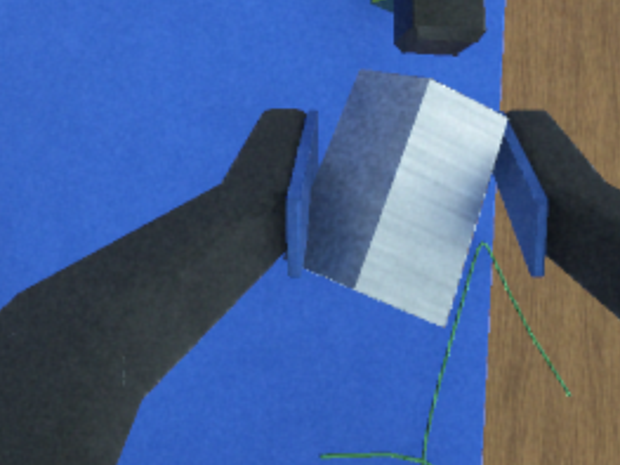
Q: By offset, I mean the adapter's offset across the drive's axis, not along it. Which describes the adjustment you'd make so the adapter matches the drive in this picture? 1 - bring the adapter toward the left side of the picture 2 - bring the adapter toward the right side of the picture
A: 2
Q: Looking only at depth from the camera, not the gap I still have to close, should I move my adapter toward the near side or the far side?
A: Toward the near side.
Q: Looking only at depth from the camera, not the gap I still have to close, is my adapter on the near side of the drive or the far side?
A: It's on the far side.
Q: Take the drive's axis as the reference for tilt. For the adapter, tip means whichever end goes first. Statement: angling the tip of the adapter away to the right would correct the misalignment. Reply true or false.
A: false
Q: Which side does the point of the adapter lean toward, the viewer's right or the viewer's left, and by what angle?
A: The viewer's right, 20°
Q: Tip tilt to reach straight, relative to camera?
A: 6° toward the camera.
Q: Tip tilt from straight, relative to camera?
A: 6° away from the camera.
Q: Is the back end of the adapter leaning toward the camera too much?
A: Yes
